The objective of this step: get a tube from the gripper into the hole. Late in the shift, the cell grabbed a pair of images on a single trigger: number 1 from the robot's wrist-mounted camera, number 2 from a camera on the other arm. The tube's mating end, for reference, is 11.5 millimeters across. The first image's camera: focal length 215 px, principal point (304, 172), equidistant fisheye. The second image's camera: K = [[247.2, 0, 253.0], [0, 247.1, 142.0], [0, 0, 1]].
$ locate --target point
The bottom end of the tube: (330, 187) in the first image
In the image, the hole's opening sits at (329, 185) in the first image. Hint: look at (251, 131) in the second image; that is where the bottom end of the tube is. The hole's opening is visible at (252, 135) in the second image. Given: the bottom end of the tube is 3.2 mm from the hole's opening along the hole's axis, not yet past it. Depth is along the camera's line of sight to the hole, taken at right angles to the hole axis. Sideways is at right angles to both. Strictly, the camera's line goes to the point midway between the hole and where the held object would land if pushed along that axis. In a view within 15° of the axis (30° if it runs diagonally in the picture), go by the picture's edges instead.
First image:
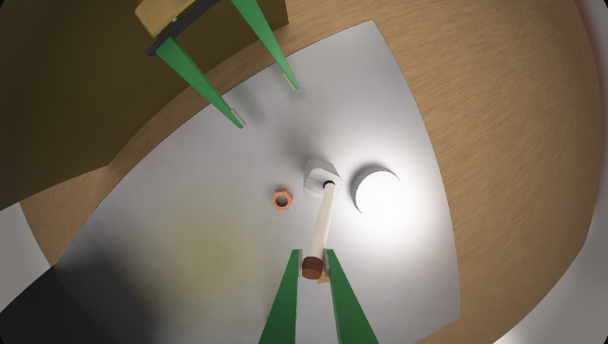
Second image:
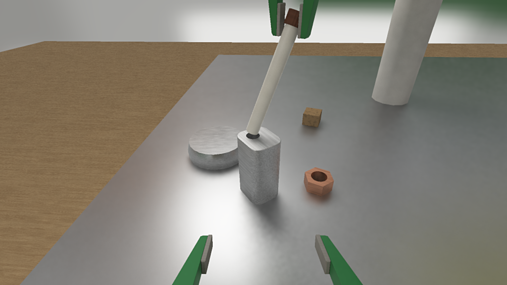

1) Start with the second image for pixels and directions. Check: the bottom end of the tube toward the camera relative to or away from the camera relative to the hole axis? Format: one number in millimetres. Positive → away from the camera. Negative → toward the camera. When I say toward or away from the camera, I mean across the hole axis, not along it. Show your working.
The second image: tip at (251, 131), hole at (252, 135)
The first image: tip at (330, 187), hole at (329, 185)
Let g be the gap along the axis, d the offset away from the second image's camera, and s the offset to the right in the second image
s ≈ -0.8 mm
In the second image it looks 3.2 mm out along the axis: 0.85 g + 0.52 d = 3.2
In the first image it looks 1.7 mm out along the axis: 0.33 g + 0.91 d + 0.23 s = 1.7
Solving: g = 3.2 mm, d = 0.9 mm
Answer: +0.9
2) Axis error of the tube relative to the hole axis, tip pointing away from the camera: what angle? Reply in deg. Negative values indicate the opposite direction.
-7
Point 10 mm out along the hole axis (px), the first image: (330, 189)
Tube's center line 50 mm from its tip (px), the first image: (322, 222)
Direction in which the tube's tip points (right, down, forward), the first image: [0.22, -0.52, 0.83]
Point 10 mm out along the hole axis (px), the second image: (252, 125)
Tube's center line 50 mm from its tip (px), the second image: (272, 78)
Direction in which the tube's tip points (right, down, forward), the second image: [-0.34, 0.85, 0.41]
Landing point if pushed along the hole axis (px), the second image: (252, 135)
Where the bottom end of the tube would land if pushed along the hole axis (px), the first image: (330, 186)
